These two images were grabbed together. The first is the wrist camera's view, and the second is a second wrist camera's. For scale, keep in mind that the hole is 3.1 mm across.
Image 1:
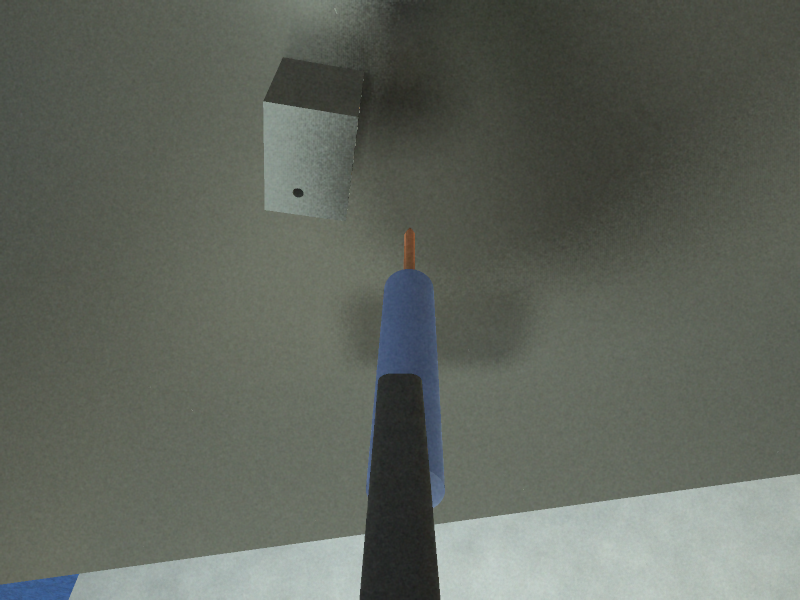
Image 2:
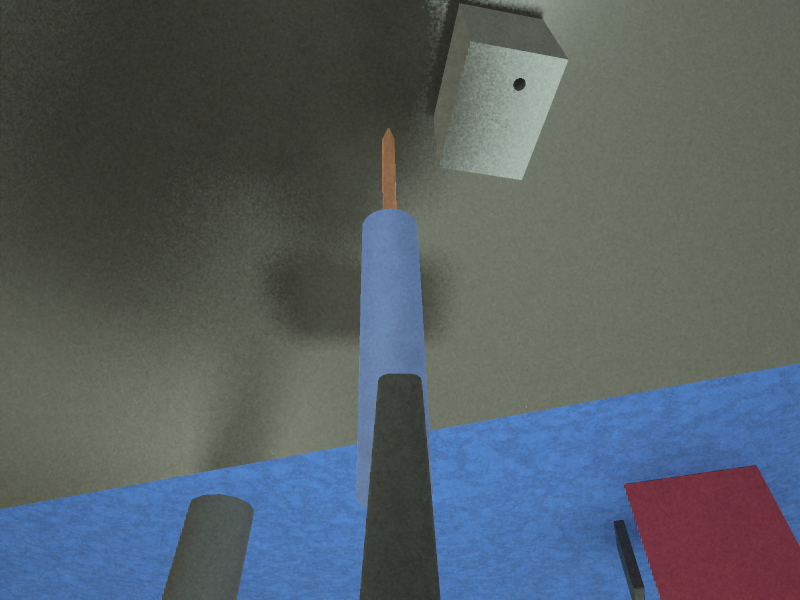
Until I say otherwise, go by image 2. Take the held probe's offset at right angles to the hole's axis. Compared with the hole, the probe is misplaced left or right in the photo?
Left
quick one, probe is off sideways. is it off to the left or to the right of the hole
to the left
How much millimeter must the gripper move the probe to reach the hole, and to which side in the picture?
31 mm to the right
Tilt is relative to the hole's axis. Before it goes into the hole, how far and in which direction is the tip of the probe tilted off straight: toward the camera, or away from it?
11° toward the camera
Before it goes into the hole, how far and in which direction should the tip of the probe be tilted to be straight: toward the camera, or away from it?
11° away from the camera
